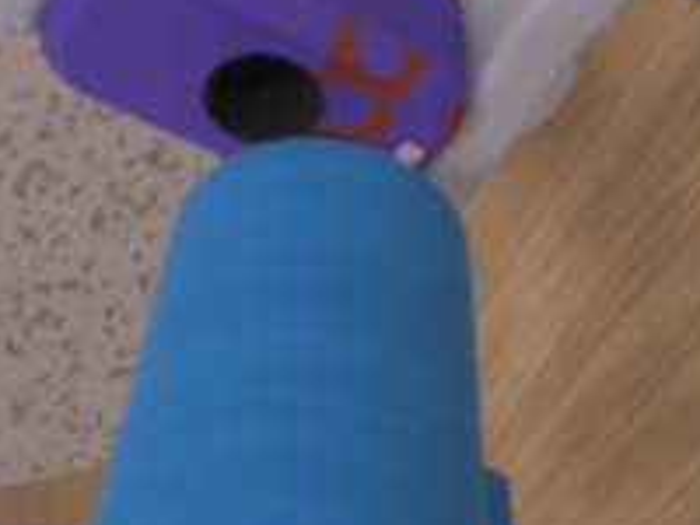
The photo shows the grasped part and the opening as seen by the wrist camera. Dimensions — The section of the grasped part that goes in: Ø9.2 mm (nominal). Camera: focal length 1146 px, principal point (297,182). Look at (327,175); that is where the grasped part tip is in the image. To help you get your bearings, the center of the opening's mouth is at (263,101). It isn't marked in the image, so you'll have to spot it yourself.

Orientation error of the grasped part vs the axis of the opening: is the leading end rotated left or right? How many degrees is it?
1 degree right
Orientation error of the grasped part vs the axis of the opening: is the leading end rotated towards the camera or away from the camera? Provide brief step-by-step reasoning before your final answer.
If it were straight, the grasped part would be seen about 45° from end-on
It's seen about 36° from end-on
Its tail end leans 45 - 36 = 9° towards the camera, so its leading end points away from the camera
=> away
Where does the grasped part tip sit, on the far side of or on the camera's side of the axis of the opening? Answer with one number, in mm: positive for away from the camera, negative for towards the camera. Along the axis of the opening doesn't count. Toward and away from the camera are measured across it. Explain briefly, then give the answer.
Leading end at (327,175), opening at (263,101)
Gap along the axis ≈ 6.2 mm
Pushed straight in, it lands at (331,125)
Its miss has a component of 15.6 px away from the camera
Scale that way ≈ 8.61 px/mm
Offset = 15.6 / 8.61 = 1.8 mm
=> +1.8
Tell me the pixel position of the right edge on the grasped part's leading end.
(379,182)
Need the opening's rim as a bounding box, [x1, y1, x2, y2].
[203, 54, 323, 145]
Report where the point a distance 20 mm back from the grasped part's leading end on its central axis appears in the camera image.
(310,347)
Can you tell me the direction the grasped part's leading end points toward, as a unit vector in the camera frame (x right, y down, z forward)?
[0.08, -0.60, 0.80]
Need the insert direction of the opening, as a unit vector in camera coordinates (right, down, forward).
[0.08, -0.71, 0.70]
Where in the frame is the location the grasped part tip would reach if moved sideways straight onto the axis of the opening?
(255,151)
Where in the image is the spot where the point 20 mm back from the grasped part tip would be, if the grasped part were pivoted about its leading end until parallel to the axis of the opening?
(309,375)
